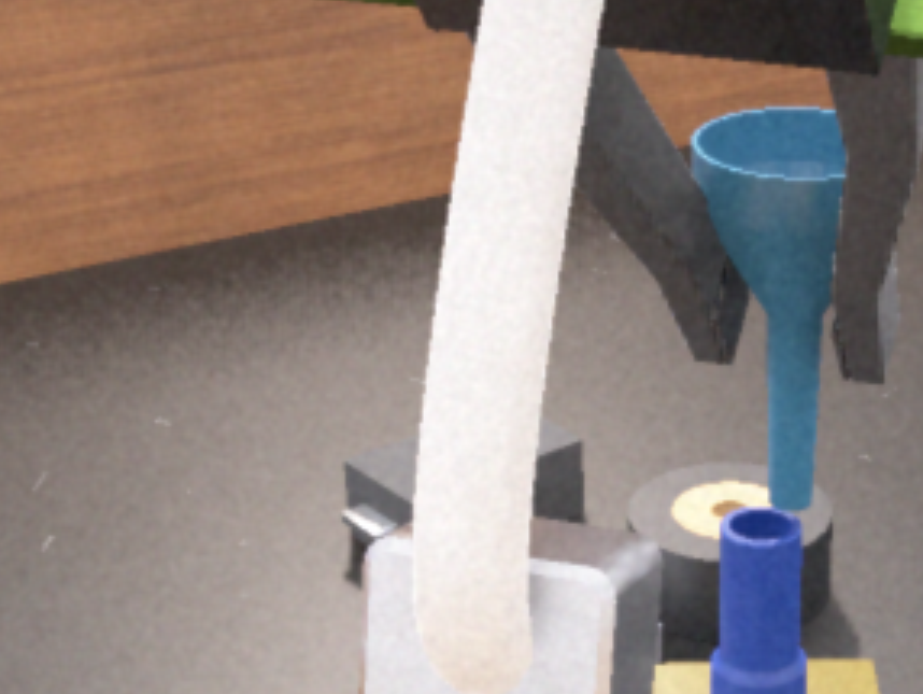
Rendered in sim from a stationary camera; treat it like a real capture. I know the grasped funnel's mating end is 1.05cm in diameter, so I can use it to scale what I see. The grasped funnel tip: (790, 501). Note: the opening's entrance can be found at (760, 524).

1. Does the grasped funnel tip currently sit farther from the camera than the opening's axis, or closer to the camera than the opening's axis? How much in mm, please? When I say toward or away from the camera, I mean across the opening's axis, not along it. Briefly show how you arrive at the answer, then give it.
Tip at (790, 501), opening at (760, 524)
Gap along the axis ≈ 3.6 mm
Pushed straight in, it lands at (790, 518)
Its miss has a component of 7.0 px farther from the camera
Scale that way ≈ 2.51 px/mm
Offset = 7.0 / 2.51 = 2.8 mm
=> Farther, 2.8 mm
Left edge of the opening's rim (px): (728, 524)
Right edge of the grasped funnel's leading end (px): (812, 502)
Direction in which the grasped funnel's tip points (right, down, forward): [-0.02, 0.87, 0.50]
